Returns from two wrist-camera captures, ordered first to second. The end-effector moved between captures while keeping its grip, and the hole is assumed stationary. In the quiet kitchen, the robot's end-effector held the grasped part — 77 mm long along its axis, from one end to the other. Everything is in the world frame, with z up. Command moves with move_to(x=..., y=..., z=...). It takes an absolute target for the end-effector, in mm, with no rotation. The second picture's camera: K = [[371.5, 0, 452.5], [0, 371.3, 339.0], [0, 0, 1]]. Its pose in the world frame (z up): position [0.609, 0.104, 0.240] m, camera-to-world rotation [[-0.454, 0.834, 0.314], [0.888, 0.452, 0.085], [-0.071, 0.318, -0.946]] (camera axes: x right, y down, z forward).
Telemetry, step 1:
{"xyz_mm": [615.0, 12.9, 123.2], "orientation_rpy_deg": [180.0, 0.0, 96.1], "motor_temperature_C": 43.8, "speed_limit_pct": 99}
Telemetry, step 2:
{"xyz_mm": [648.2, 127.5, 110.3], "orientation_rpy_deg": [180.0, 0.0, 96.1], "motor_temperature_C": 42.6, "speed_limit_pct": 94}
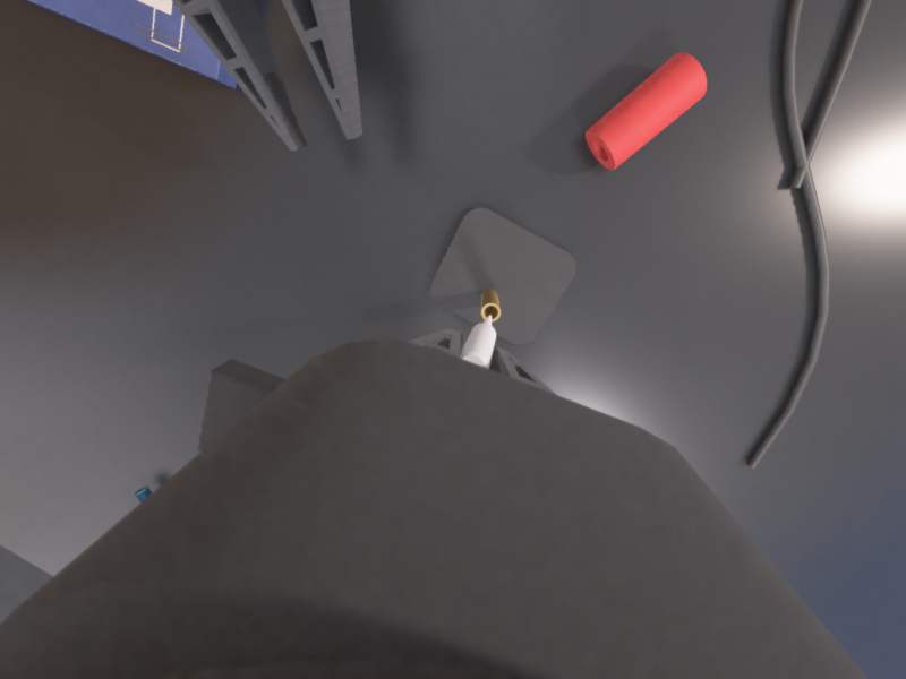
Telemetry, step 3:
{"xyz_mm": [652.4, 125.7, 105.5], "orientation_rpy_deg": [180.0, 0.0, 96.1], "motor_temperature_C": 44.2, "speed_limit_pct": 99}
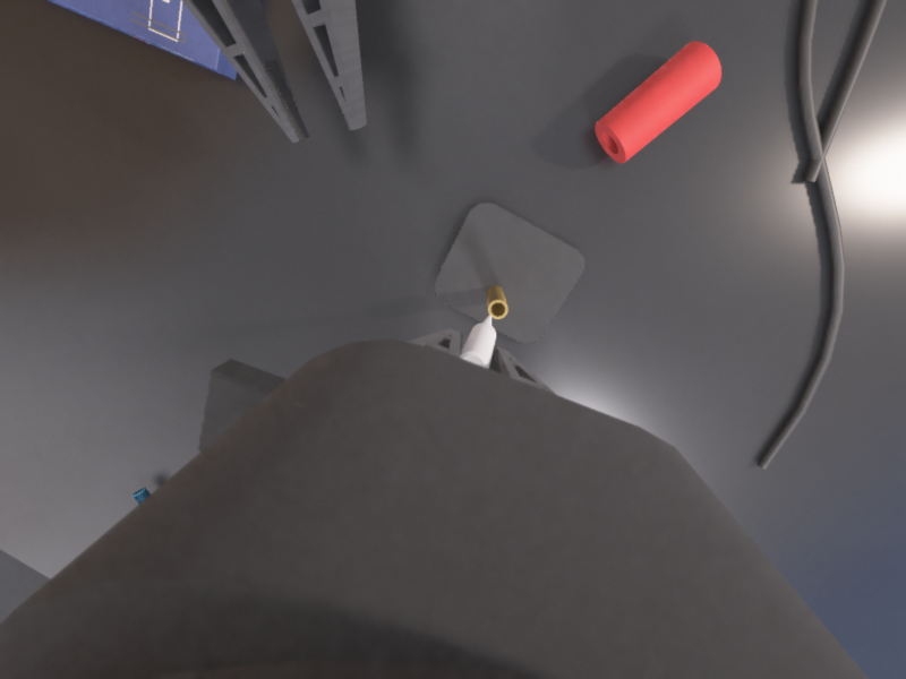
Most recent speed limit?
99%
